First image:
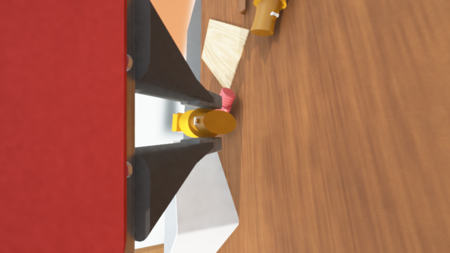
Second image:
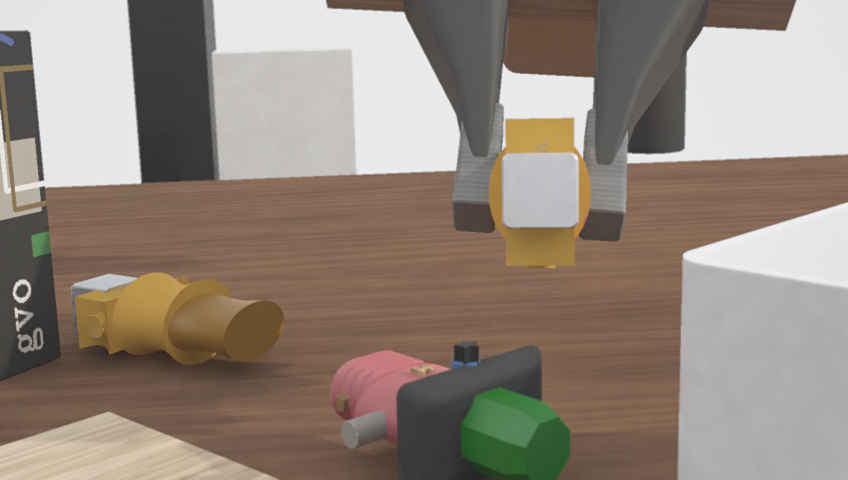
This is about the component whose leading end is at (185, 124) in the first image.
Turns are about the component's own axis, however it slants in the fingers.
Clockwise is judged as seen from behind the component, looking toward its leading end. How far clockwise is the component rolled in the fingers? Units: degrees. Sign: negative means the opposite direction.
+4

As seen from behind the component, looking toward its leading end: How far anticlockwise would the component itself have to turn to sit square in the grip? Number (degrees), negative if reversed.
+4
